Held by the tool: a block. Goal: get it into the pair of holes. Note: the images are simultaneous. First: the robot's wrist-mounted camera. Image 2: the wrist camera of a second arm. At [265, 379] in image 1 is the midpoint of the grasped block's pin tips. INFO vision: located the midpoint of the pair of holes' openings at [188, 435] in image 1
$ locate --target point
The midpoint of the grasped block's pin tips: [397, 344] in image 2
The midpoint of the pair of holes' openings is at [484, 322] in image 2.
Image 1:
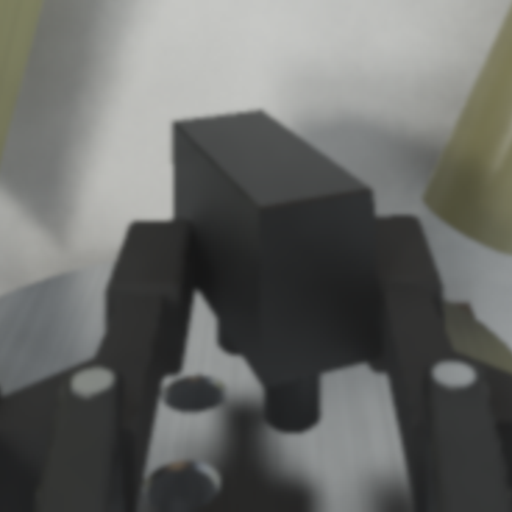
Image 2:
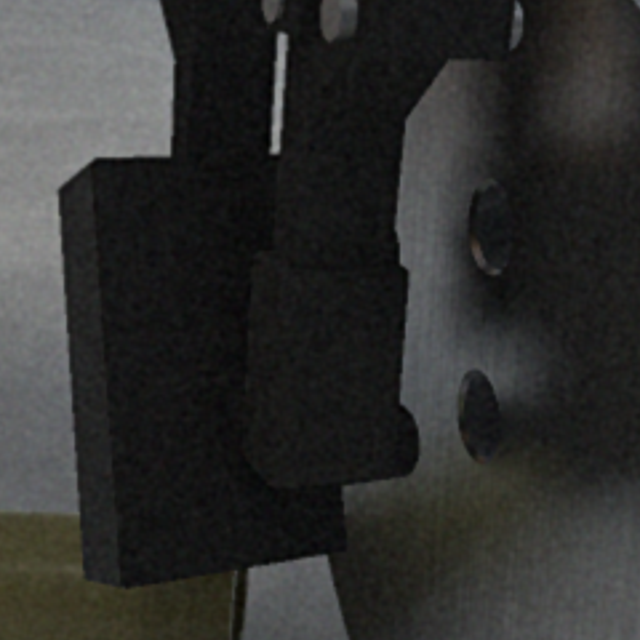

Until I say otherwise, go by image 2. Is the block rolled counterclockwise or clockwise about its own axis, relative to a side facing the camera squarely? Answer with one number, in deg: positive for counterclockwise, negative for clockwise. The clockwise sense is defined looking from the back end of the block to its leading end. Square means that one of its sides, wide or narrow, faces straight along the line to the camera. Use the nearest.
3

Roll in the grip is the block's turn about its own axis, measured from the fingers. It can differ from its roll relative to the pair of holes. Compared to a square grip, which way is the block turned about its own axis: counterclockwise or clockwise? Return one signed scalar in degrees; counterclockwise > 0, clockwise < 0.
21

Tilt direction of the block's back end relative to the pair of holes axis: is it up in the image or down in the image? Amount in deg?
0°

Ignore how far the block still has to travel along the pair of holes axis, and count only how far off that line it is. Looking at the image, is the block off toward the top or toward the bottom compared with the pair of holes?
It's off toward the bottom of the image.

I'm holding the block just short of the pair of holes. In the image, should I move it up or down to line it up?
up

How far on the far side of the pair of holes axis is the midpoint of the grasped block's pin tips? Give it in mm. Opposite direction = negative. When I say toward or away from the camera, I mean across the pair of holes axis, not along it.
12.7

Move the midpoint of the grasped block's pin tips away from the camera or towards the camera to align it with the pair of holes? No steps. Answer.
towards

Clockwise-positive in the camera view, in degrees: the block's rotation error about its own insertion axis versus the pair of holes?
-21°
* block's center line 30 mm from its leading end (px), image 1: [261, 185]
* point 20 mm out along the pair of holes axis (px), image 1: [185, 301]
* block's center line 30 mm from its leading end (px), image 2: [139, 369]
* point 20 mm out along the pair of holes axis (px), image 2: [314, 338]
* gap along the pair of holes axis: 5.1 mm
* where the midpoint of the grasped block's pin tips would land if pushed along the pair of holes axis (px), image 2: [436, 341]
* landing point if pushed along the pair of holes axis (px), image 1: [266, 412]
